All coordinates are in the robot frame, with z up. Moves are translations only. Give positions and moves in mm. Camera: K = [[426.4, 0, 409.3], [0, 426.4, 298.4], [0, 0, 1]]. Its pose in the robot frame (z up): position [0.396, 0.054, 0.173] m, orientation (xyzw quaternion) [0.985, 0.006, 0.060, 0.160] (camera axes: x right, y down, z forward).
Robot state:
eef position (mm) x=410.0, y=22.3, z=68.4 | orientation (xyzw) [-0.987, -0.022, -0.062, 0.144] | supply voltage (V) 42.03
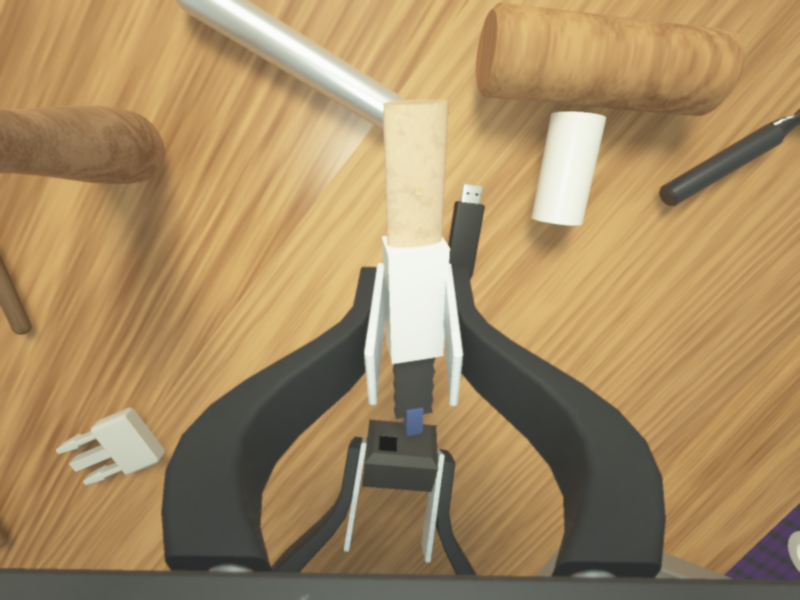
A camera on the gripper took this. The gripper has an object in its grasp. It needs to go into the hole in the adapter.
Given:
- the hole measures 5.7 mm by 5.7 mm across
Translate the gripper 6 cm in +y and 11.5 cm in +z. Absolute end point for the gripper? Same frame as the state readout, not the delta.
x=410.0, y=82.3, z=183.4
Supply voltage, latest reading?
42.03 V
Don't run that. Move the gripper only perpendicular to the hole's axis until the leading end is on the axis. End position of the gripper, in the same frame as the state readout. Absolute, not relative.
x=402.7, y=23.1, z=67.2
